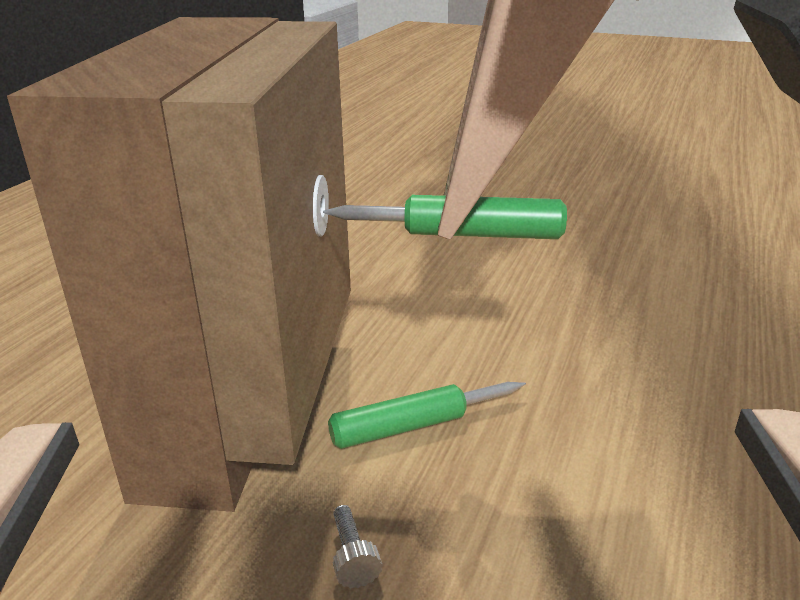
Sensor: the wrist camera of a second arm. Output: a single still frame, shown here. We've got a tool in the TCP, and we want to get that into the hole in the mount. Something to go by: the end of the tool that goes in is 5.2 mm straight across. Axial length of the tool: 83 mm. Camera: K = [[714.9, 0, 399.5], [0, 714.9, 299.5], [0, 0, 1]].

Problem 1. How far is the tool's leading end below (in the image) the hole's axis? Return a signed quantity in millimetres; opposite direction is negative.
2.0

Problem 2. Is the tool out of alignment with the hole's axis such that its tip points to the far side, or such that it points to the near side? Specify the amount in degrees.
0°

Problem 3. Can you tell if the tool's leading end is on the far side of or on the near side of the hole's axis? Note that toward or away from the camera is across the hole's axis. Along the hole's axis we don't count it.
Near side
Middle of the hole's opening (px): (322, 205)
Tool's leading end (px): (323, 211)
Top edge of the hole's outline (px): (323, 194)
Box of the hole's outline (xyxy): [320, 194, 325, 217]
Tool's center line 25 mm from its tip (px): (394, 214)
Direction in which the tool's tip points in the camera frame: [-0.99, -0.04, 0.09]
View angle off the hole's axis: 78°
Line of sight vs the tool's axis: 78°
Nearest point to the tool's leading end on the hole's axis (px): (326, 206)
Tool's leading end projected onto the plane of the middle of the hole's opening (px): (319, 211)
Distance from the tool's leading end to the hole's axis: 5.6 mm
